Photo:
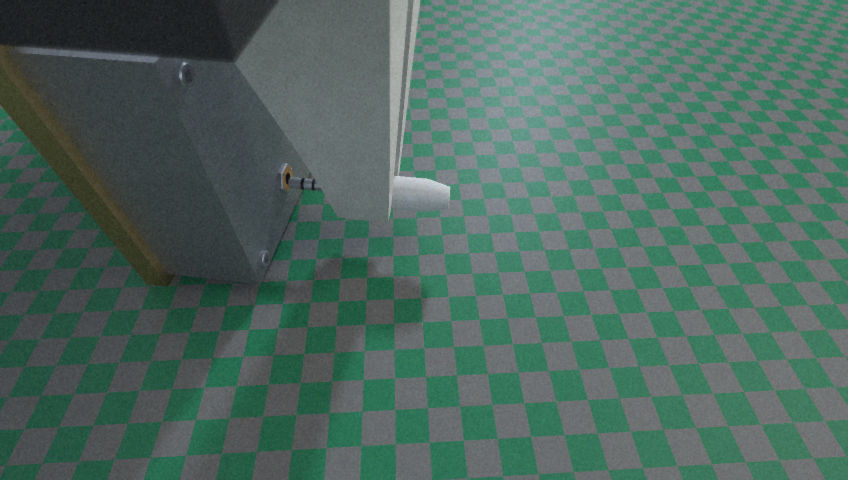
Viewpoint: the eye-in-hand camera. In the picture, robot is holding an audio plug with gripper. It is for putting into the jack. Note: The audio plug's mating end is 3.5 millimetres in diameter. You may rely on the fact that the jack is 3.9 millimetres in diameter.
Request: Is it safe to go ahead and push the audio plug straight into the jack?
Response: Not yet. Move the audio plug 1 mm toward the top of the picture and 2 mm to the far side. Then push it straight in.
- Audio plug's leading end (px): (289, 182)
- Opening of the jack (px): (287, 178)
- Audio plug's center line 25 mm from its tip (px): (367, 189)
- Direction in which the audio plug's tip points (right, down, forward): [-0.99, -0.10, 0.08]
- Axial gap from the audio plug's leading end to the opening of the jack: 1 mm
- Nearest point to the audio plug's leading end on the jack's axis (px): (291, 178)
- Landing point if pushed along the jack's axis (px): (285, 182)
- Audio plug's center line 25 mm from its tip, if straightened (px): (367, 189)
